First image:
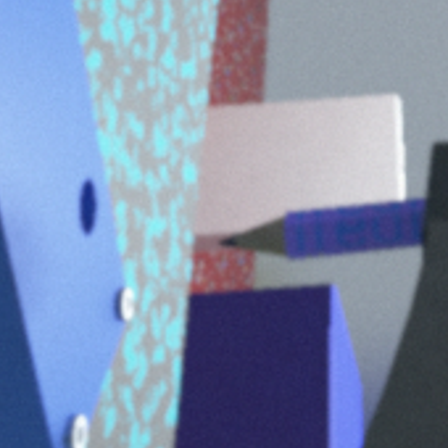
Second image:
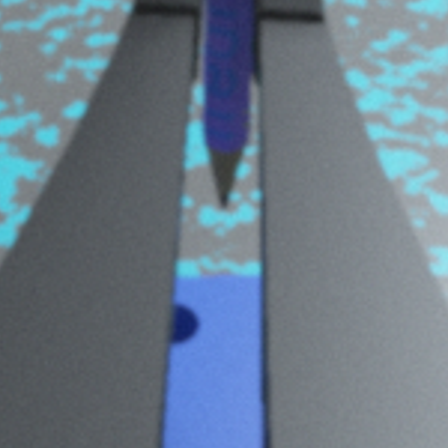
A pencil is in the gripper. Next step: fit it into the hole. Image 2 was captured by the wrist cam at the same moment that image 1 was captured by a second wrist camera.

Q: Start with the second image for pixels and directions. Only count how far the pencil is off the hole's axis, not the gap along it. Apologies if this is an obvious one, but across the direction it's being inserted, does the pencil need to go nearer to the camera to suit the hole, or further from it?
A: further
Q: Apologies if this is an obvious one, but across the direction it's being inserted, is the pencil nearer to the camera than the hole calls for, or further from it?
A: nearer
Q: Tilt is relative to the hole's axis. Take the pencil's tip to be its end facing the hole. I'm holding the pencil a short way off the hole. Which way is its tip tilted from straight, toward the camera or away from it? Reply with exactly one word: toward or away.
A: toward
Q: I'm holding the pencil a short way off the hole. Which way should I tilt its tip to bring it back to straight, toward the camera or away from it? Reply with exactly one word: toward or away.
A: away
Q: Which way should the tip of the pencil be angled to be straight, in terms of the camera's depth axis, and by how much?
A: Away from the camera, 2°
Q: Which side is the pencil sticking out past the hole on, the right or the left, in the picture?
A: right
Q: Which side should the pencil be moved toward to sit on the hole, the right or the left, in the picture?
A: left
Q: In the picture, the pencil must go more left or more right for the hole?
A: More left
